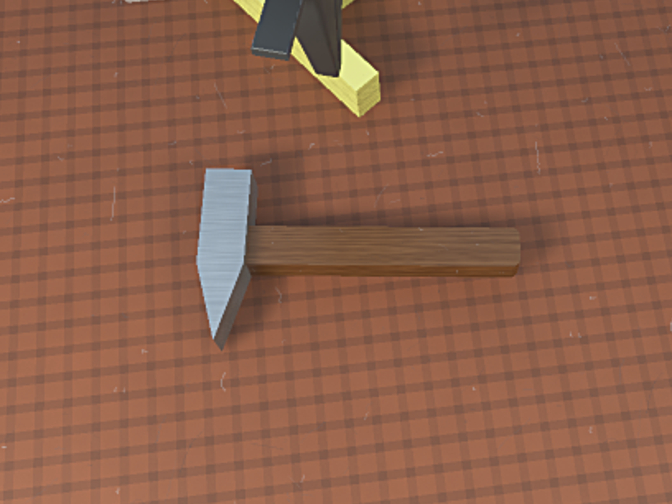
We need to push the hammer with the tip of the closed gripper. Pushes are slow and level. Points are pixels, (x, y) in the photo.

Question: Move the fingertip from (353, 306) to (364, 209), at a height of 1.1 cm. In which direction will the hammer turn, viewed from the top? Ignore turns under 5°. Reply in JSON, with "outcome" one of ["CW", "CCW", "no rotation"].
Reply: {"outcome": "CCW"}
